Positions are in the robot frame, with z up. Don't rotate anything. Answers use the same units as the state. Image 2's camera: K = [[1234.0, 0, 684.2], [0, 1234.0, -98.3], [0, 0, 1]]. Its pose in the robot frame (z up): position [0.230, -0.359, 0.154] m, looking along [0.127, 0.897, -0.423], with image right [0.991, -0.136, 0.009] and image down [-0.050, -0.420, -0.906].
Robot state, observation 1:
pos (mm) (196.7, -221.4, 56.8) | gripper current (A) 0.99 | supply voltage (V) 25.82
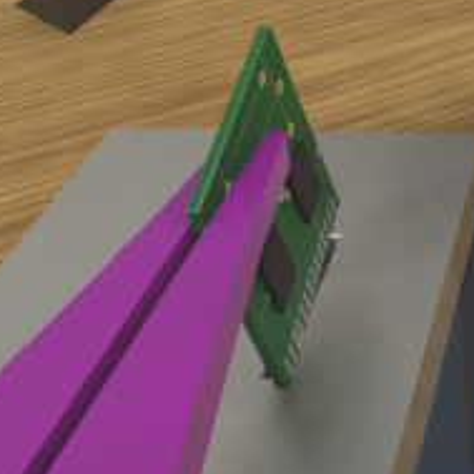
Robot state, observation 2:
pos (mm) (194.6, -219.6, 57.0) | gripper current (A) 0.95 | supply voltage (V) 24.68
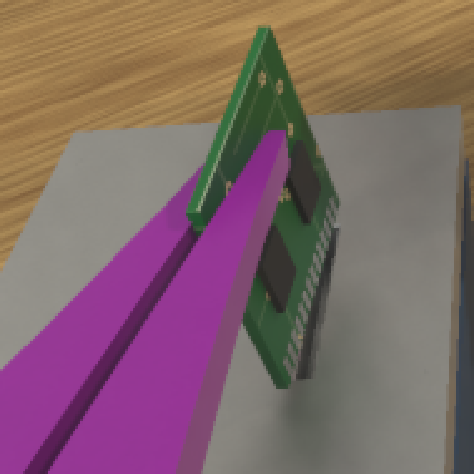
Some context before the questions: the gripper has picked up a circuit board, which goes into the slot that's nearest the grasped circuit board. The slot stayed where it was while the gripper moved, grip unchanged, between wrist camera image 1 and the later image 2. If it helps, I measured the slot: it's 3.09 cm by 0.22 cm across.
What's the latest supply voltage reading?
24.68 V
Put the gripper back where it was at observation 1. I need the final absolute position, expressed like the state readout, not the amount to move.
(196.7, -221.4, 56.8)
